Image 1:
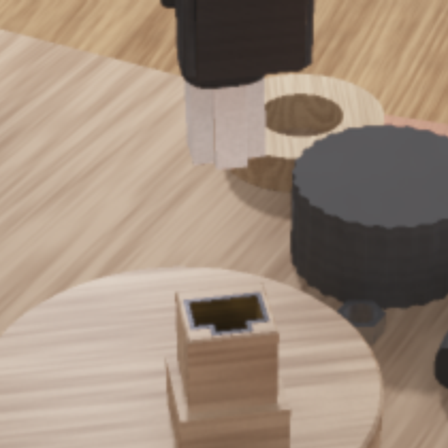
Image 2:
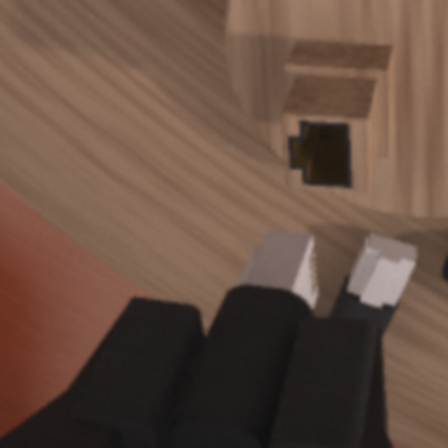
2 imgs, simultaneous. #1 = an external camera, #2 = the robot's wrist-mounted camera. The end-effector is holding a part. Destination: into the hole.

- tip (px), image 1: (225, 150)
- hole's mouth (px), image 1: (226, 310)
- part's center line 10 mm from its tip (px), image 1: (224, 96)
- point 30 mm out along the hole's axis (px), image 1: (224, 161)
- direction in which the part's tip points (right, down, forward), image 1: [0.04, 0.69, 0.72]
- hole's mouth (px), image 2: (325, 155)
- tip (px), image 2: (293, 261)
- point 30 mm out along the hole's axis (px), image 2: (297, 252)
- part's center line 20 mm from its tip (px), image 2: (262, 343)
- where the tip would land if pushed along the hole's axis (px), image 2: (324, 155)
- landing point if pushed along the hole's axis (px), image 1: (227, 311)
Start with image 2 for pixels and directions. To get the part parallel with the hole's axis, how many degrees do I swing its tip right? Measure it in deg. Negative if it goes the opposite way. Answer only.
-2.5
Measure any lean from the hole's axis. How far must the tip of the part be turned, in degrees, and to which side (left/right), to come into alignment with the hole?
2.5 degrees, left
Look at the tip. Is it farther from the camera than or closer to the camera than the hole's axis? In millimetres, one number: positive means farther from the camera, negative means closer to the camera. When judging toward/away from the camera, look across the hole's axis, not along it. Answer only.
+0.2
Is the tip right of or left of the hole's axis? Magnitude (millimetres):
0.2 mm left
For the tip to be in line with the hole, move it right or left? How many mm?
0.2 mm right
